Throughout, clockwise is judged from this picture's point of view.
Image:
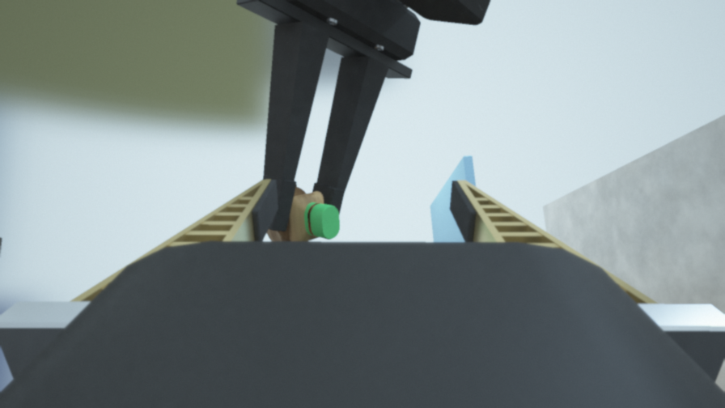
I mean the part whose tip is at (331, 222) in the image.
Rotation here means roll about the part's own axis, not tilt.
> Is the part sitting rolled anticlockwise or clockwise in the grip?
anticlockwise
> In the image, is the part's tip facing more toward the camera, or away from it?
toward
